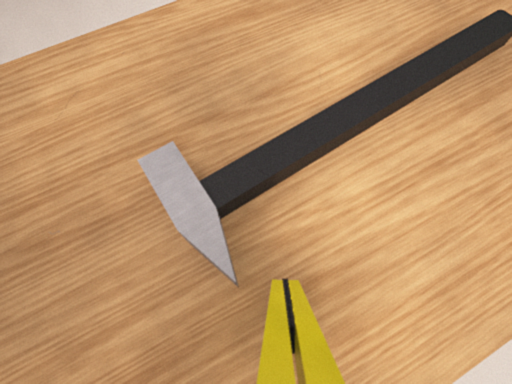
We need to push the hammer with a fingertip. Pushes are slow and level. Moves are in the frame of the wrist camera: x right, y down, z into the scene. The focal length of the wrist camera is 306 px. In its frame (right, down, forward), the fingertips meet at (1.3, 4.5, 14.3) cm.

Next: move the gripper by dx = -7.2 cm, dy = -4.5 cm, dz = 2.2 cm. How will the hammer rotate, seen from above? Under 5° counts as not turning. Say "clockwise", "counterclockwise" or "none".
clockwise

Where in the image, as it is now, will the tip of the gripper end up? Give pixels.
(147, 193)

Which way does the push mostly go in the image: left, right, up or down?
left

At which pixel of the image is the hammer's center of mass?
(223, 186)

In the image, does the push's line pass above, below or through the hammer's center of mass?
Below it

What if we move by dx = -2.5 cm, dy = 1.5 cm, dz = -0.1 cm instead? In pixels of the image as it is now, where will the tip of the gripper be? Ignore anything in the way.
(230, 323)

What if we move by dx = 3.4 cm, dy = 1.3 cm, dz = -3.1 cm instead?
(385, 353)

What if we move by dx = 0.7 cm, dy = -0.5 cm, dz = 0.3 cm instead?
(298, 276)
